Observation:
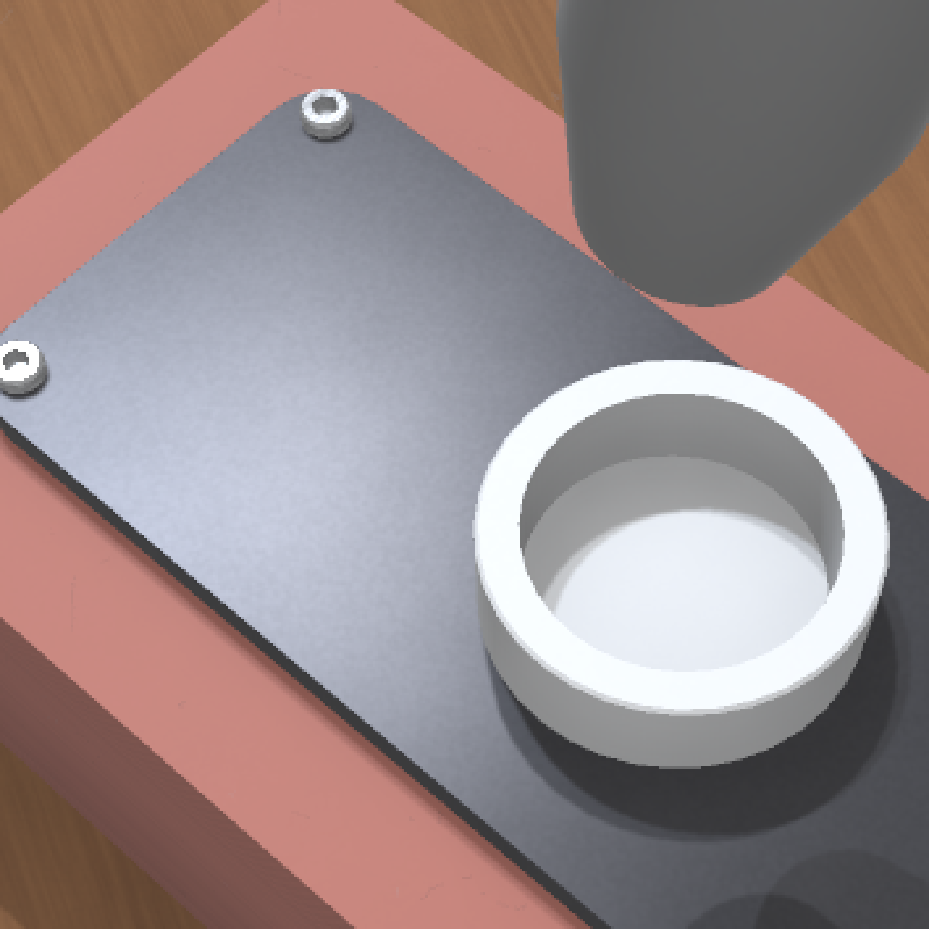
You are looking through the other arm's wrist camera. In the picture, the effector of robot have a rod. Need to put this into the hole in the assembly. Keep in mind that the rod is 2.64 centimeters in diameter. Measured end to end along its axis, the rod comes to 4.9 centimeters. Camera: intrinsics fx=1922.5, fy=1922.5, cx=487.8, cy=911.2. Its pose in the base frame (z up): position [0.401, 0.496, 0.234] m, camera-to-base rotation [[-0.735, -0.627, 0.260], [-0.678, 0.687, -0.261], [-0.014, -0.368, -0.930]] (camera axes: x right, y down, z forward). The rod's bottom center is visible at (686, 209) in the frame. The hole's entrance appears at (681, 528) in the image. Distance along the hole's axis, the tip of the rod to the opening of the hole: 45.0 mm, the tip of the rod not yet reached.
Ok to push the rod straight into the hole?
No. Tilt the rod's upper end 10.4° left, pivoting on its bottom. Shift the rod 3.0 mm right. Then slide it straight in.
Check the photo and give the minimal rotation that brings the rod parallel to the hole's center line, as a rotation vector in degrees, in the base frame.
[-6, 8, 0]
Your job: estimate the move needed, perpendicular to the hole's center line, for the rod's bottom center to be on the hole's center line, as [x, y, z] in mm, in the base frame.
[-1.6, -3.1, 0.0]
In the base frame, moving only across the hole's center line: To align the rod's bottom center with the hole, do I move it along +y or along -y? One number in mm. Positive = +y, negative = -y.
-3.1
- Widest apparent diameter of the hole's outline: 326 px
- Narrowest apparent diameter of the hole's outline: 277 px
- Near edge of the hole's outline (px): (663, 670)
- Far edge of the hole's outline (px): (698, 394)
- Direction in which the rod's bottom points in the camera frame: [-0.17, 0.35, 0.92]
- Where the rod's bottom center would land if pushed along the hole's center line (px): (648, 538)
